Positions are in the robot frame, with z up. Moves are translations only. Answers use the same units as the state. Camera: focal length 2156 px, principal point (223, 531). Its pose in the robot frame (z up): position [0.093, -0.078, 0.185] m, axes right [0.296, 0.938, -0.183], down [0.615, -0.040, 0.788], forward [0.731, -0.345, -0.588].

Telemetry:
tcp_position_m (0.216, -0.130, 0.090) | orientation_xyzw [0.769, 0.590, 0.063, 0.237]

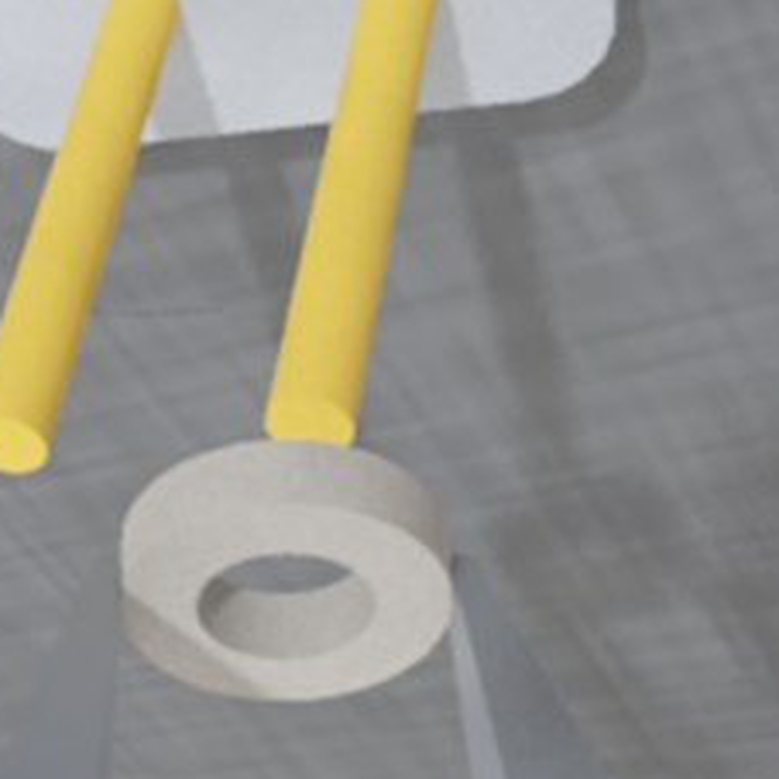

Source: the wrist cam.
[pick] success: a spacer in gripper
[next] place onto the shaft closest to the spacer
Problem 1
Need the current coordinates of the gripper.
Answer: (0.216, -0.130, 0.090)
